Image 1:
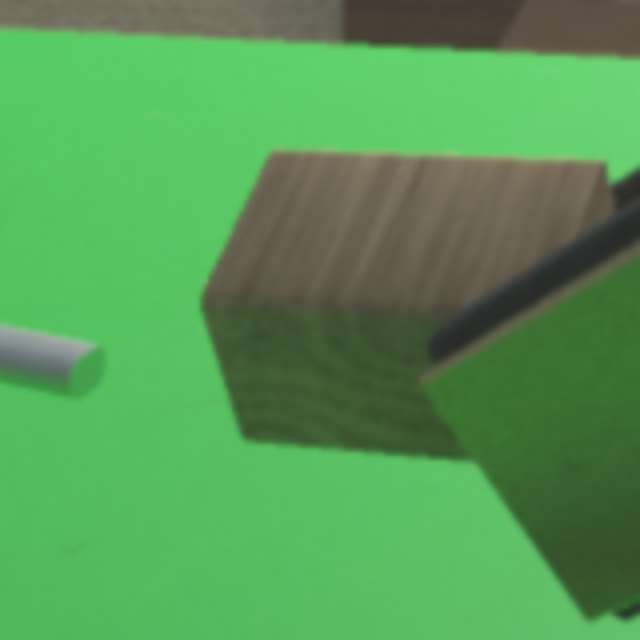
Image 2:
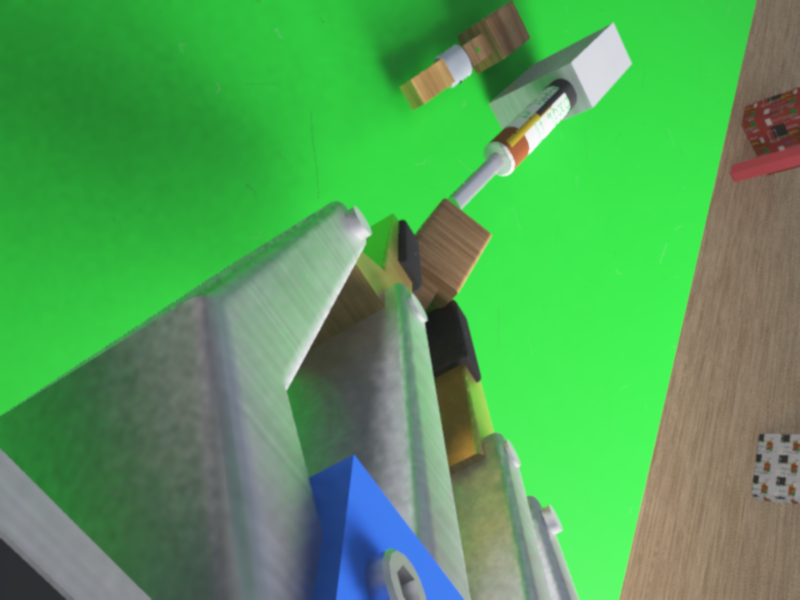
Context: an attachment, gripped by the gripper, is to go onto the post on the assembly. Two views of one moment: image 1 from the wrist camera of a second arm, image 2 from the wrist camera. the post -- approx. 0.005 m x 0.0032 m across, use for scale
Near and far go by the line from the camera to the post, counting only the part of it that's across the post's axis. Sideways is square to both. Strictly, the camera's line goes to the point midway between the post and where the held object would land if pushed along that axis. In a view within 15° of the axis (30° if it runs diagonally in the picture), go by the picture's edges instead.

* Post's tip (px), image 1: [88, 372]
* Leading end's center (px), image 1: [256, 295]
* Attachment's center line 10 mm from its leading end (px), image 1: [397, 304]
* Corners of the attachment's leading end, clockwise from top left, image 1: [271, 142], [311, 290], [241, 448], [194, 300]
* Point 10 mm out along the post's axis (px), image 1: [213, 398]
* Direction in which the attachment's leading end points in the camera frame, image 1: [-0.88, -0.09, 0.47]
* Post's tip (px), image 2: [453, 204]
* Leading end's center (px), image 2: [455, 230]
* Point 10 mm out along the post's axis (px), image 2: [435, 223]
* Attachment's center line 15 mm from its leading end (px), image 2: [432, 265]
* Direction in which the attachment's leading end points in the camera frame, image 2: [0.44, -0.66, 0.61]
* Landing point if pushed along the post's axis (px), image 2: [477, 207]
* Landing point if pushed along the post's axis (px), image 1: [106, 267]
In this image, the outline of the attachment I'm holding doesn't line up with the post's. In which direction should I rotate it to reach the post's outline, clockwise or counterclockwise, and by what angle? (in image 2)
Clockwise, 22°.
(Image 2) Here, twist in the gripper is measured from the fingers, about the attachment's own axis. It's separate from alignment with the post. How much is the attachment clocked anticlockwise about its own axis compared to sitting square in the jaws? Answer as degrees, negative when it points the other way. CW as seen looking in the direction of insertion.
23
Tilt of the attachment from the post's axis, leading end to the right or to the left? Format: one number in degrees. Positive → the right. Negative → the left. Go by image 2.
-7
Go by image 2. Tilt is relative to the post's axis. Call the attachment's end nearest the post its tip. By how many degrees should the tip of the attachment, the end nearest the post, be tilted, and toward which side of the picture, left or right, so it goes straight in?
7° to the right
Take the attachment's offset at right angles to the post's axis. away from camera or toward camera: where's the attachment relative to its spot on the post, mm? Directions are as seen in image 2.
toward camera, 5.4 mm
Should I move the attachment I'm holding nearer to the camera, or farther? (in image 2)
I should move it farther.
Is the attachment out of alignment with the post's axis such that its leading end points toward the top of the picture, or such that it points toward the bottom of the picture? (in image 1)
Down
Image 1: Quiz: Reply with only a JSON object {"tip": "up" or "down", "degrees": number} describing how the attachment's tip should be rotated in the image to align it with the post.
{"tip": "up", "degrees": 6}
